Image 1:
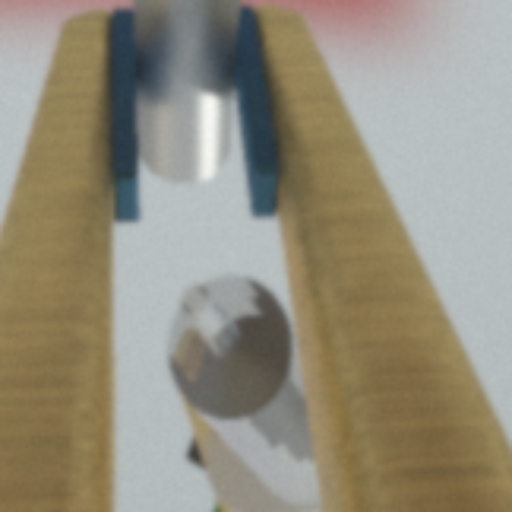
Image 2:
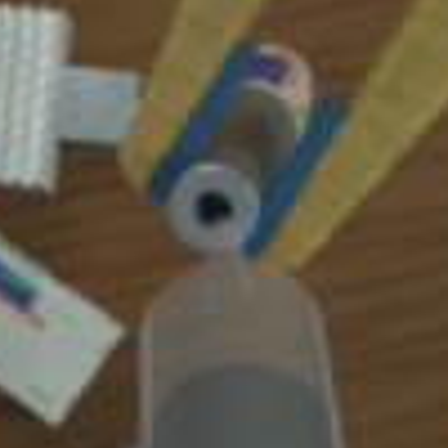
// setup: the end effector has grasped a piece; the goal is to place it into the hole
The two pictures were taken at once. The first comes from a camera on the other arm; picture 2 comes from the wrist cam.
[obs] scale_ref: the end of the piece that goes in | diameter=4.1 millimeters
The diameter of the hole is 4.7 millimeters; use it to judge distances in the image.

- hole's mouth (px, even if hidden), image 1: [183, 143]
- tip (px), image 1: [194, 299]
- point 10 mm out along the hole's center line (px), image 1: [182, 199]
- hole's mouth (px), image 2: [213, 209]
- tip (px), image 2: [223, 231]
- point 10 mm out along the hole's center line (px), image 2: [204, 228]
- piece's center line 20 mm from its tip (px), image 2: [233, 348]
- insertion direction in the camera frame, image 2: [0.09, -0.12, 0.99]
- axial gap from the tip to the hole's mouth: 23.2 mm
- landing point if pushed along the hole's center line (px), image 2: [241, 187]
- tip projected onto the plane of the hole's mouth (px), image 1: [198, 175]
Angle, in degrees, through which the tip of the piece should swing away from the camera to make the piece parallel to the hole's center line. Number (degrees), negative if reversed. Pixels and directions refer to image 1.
+14.6
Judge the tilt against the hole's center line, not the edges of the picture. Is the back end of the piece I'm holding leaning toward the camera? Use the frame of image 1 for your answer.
No.
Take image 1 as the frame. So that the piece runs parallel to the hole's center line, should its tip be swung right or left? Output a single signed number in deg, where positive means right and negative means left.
+15.3
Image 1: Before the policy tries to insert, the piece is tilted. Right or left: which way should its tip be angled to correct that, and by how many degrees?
Right, 15.3 degrees
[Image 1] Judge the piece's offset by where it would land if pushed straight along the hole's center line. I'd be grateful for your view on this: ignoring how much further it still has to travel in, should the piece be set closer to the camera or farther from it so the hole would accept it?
farther
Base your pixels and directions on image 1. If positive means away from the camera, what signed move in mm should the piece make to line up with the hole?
+3.9 mm
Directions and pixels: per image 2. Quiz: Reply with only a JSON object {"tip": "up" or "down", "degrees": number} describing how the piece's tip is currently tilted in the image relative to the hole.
{"tip": "up", "degrees": 19.6}
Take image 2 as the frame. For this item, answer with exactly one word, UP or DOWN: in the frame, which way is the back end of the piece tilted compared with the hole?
DOWN
